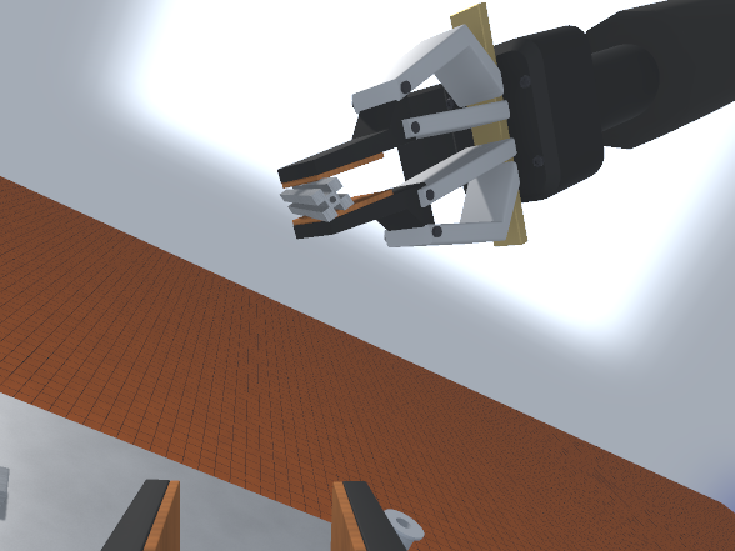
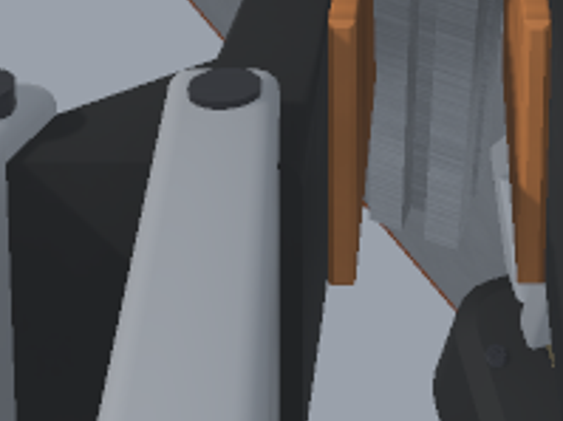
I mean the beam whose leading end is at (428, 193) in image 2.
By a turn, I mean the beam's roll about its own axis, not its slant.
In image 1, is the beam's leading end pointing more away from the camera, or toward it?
Toward
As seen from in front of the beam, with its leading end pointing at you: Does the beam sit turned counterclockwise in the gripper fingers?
Yes
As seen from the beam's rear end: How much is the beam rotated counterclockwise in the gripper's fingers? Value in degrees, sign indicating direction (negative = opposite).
-19
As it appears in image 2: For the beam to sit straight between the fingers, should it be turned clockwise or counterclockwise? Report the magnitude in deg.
Counterclockwise, 19°
